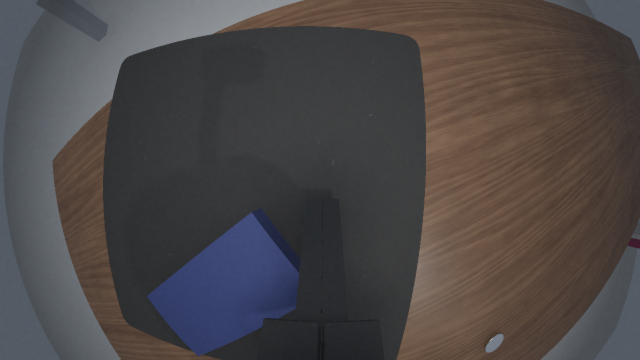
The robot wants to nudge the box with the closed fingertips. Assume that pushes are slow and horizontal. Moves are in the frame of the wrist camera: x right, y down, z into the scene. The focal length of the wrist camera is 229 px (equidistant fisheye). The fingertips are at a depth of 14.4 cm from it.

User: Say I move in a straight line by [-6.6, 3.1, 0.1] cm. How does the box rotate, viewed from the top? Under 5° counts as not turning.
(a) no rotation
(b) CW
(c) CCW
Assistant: c

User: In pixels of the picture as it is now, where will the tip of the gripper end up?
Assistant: [227, 251]
